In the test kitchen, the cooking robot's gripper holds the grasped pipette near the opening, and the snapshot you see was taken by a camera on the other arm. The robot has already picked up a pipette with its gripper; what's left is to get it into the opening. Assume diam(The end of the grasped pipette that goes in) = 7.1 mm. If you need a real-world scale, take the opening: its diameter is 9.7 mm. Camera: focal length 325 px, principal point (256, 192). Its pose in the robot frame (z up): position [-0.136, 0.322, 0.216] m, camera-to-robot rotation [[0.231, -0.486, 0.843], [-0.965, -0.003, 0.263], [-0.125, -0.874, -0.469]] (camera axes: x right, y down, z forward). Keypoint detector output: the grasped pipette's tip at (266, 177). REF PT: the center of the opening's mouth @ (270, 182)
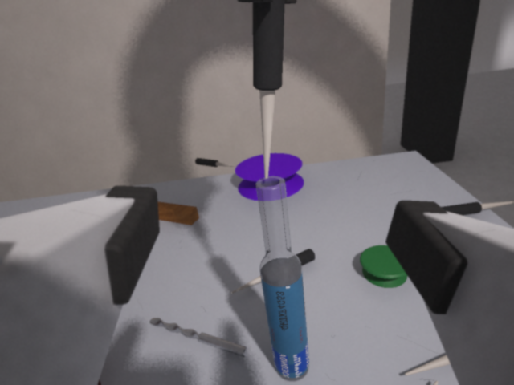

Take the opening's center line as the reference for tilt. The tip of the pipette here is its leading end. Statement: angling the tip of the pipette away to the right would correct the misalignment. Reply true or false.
true
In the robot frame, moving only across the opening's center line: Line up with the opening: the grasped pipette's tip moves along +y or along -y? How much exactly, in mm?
2 mm -y
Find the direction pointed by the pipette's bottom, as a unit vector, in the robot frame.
[-0.02, 0.12, -0.99]
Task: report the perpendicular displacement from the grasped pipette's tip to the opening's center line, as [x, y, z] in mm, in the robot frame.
[0.3, -1.6, 0.0]
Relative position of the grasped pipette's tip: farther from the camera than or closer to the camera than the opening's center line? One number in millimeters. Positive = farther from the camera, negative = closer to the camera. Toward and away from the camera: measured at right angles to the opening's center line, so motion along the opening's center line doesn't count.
0
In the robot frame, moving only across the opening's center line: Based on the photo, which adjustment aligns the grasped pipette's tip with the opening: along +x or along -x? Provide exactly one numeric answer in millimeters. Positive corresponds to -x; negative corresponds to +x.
0
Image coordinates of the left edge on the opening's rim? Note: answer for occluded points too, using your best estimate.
(260, 183)
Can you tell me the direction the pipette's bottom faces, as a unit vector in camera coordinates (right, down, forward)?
[0.00, 0.88, 0.48]
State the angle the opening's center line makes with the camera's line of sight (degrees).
63.5
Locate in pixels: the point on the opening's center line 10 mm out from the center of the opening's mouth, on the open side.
(268, 163)
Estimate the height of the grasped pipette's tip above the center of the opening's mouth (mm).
3
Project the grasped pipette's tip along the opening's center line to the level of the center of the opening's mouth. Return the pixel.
(266, 182)
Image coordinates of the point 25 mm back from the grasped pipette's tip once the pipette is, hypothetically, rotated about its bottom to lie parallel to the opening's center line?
(260, 128)
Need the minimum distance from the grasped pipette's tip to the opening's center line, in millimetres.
2
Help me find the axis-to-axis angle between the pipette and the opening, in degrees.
7.1
